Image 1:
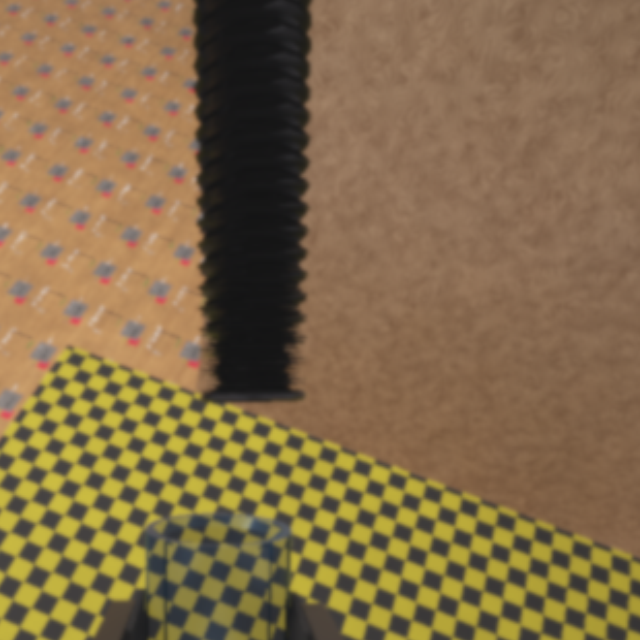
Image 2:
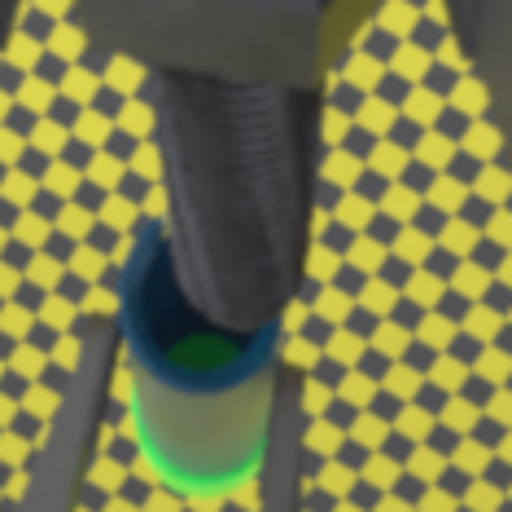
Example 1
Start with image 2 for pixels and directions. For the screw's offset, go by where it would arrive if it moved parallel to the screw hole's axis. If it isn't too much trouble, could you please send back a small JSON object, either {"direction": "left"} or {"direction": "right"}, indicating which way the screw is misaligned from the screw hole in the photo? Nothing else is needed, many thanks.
{"direction": "right"}

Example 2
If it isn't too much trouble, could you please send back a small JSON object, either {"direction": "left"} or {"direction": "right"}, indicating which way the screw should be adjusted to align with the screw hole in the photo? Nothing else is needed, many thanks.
{"direction": "left"}

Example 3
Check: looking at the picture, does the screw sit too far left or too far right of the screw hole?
Too far right
